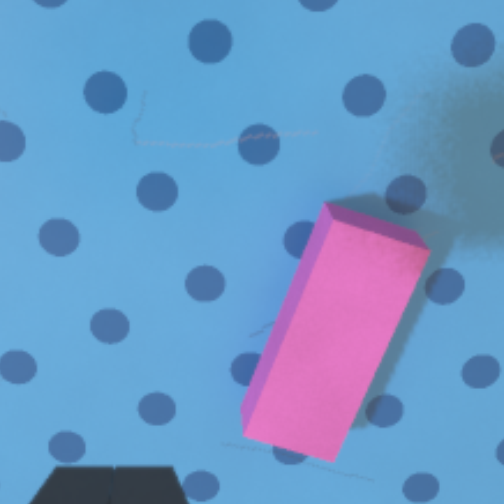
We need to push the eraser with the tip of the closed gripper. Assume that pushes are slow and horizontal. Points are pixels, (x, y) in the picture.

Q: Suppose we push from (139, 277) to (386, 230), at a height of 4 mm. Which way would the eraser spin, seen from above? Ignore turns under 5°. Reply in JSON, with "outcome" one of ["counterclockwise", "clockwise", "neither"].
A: {"outcome": "clockwise"}
